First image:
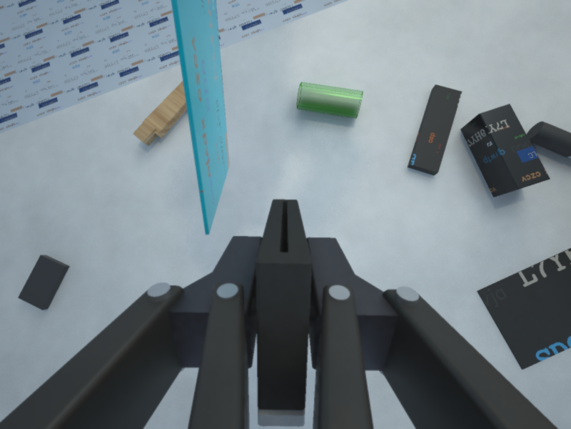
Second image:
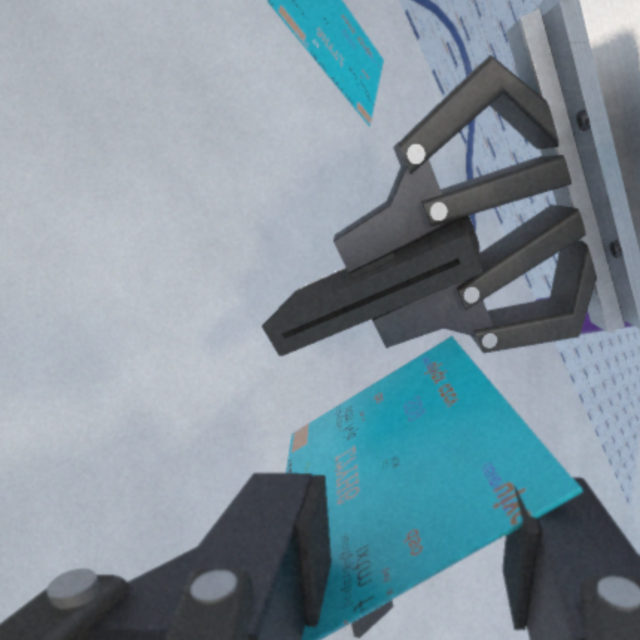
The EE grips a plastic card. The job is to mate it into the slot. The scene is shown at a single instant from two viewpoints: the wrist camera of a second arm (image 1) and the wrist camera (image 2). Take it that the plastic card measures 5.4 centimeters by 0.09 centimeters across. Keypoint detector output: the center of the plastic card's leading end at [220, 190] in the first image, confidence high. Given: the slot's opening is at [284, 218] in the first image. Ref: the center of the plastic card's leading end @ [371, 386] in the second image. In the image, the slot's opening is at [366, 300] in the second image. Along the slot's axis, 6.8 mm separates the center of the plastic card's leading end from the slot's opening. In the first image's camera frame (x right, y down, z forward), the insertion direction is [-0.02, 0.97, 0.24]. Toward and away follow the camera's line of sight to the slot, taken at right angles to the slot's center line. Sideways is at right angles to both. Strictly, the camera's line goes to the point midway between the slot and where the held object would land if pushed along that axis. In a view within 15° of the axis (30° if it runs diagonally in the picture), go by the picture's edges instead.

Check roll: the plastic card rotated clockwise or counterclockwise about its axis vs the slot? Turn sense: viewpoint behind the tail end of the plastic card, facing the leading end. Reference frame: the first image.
Counterclockwise

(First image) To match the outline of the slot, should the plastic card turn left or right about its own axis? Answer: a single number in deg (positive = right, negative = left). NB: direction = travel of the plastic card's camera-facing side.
-6

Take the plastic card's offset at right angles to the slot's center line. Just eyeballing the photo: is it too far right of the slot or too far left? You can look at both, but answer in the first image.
It's too far left.

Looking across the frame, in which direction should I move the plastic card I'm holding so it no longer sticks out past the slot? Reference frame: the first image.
To the right.

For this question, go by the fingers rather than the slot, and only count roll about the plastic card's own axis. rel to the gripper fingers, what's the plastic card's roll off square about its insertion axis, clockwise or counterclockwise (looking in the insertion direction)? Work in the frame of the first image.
counterclockwise

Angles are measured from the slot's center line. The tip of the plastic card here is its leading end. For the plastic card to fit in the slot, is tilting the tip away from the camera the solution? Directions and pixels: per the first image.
No

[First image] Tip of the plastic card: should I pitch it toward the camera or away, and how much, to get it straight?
Toward, 14°

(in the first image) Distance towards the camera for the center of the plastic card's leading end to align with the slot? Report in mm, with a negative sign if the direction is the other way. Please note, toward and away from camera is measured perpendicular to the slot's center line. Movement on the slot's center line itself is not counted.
11

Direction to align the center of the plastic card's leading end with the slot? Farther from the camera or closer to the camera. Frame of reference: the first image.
Closer
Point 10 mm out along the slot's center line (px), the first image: [285, 185]
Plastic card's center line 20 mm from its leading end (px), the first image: [214, 128]
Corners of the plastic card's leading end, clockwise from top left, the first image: [227, 166], [229, 166], [210, 232], [206, 232]
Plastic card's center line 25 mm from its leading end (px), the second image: [378, 420]
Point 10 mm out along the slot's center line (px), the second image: [360, 312]
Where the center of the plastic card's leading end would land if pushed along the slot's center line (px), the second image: [374, 376]
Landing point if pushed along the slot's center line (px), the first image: [221, 210]

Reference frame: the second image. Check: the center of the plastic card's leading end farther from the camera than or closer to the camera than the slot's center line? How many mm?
20 mm farther
